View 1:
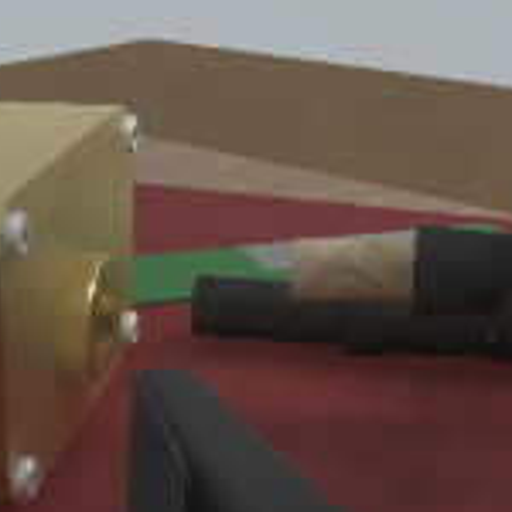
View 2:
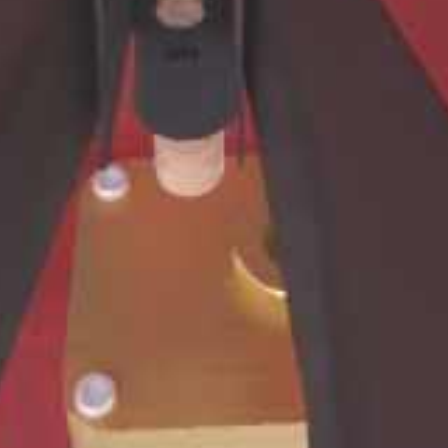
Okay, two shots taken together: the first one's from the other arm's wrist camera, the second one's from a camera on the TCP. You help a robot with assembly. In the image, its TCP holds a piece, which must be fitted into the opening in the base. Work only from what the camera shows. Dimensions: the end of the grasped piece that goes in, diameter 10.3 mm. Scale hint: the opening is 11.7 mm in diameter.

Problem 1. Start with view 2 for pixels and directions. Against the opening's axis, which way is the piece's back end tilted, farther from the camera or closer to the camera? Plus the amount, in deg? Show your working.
Leading end at (190, 168)
30 mm back along its center line: (185, 49)
If it were straight, that would be at (185, 40)
The difference has a component of 8.3 px closer to the camera
At about 5.74 px/mm, that's 8.3 / 5.74 = 1.4 mm
Its back end leans asin(1.4 / 30) = 3° that way, so its leading end points farther from the camera
Answer: Closer, 3°
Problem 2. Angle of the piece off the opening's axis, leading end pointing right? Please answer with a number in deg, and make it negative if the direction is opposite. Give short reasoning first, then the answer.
Leading end at (190, 168)
30 mm back along its center line: (185, 49)
If it were straight, that would be at (185, 40)
The difference has a component of 1.1 px right
At about 7.4 px/mm, that's 1.1 / 7.4 = 0.1 mm
Its back end leans asin(0.1 / 30) = 0° that way
Answer: 0
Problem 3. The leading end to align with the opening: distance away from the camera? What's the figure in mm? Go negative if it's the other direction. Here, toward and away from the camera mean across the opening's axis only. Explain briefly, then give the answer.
View 2: leading end at (190, 168), opening at (296, 238)
View 1: leading end at (295, 268), opening at (105, 317)
Let g be the gap along the axis, d the offset away from view 2's camera, and s the offset to the right in view 2
s ≈ -17.2 mm
In view 2 it looks 9.4 mm out along the axis: 0.52 g + 0.85 d + 0.06 s = 9.4
In view 1 it looks 31.8 mm out along the axis: 0.97 g + 0.09 d - 0.23 s = 31.8
Solving: g = 29.2 mm, d = -5.6 mm
Answer: 5.6
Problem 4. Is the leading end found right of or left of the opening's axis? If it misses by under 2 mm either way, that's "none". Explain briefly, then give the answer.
Leading end at (190, 168), opening at (296, 238)
Gap along the axis ≈ 29.2 mm
Pushed straight in, it lands at (194, 269)
Its miss has a component of 102.0 px left
Scale that way ≈ 5.93 px/mm
Offset = 102.0 / 5.93 = 17.2 mm
Answer: Left
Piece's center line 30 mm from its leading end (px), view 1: (479, 273)
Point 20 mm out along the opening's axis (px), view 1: (223, 327)
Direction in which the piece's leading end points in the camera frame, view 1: [-0.95, -0.05, 0.32]
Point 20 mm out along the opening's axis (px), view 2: (300, 170)
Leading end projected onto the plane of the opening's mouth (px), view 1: (130, 257)
